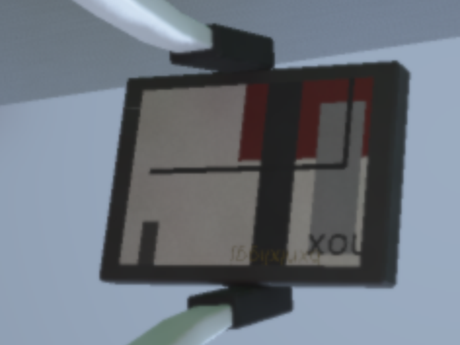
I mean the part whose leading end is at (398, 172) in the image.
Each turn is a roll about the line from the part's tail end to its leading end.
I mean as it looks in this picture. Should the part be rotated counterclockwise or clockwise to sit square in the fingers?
Counterclockwise

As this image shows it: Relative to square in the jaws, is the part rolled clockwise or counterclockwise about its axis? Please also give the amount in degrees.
Clockwise, 14 degrees

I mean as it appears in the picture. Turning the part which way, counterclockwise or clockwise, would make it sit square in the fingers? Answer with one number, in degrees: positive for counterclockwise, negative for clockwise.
14

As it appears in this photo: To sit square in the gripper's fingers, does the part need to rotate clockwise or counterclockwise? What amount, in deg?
Counterclockwise, 14 degrees
